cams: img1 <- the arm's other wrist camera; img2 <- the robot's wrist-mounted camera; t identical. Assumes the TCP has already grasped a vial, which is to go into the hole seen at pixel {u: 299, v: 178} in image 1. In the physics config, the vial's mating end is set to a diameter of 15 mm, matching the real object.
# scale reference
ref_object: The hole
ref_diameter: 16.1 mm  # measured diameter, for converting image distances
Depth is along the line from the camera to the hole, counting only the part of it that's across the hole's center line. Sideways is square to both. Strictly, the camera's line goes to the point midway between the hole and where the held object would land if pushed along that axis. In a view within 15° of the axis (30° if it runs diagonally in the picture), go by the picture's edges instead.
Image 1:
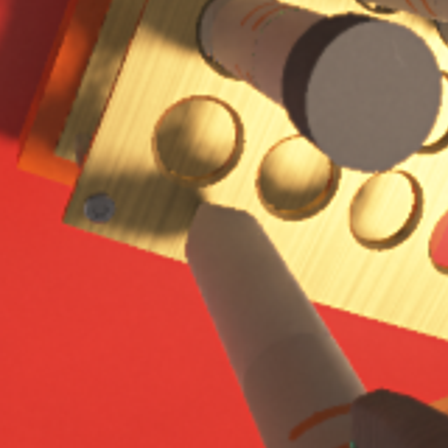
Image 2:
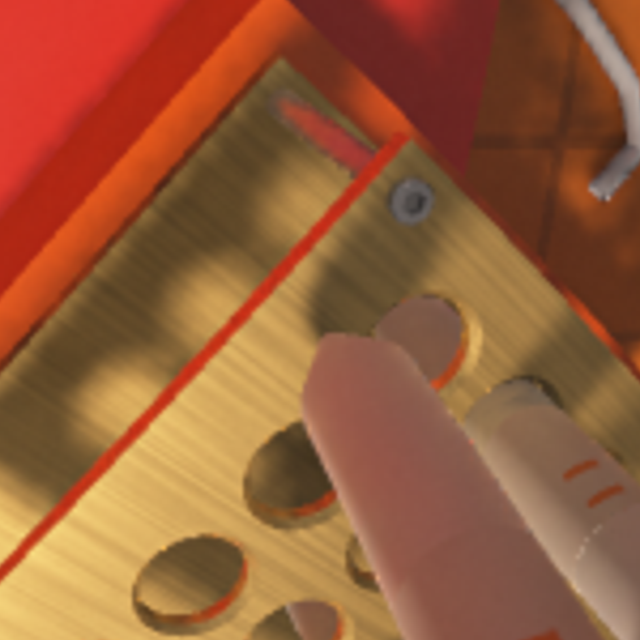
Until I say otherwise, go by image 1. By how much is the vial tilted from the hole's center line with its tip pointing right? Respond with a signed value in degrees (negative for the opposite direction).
-2
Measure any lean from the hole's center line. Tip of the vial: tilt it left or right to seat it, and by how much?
Right by 2°
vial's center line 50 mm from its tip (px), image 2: (471, 589)
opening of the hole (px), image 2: (307, 474)
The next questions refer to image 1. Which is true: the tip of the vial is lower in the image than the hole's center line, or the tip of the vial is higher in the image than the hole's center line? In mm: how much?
lower, 6.0 mm
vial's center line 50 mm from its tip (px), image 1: (292, 374)
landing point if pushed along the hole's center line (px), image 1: (206, 209)
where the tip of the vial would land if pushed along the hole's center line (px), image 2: (330, 344)
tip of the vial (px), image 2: (331, 345)
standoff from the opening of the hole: 0.4 mm
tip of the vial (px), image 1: (206, 210)
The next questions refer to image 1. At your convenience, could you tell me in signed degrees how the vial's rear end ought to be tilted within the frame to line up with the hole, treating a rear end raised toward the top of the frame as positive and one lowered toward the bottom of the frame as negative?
+7°
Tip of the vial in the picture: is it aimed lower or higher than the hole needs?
higher
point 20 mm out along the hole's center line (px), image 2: (364, 562)
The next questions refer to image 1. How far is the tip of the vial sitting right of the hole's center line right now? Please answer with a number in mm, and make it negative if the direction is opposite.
-18.8
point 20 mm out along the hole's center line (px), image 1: (337, 214)
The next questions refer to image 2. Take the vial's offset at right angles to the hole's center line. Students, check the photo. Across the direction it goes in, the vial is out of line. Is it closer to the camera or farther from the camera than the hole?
Closer
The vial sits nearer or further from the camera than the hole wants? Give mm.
Nearer, 15.2 mm.
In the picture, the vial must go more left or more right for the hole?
More left
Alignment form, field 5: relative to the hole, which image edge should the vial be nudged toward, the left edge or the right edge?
Left edge
